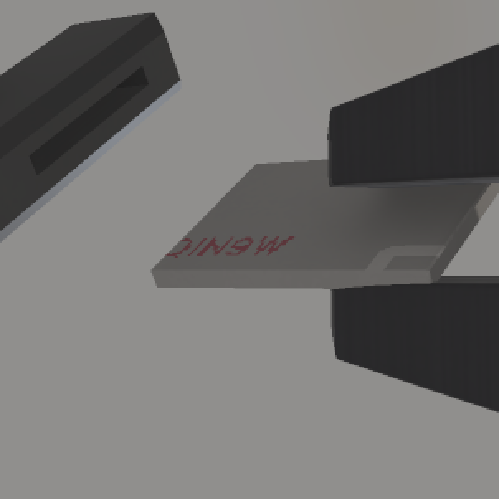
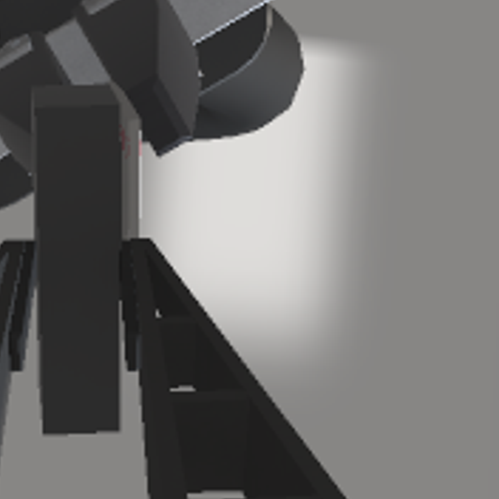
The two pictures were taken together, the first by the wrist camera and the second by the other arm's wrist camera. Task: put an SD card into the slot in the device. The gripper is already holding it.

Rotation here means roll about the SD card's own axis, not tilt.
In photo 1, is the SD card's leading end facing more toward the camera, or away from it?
Away

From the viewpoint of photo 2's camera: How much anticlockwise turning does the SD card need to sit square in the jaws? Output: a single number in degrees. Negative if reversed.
30

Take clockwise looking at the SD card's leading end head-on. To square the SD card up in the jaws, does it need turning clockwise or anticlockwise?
Anticlockwise
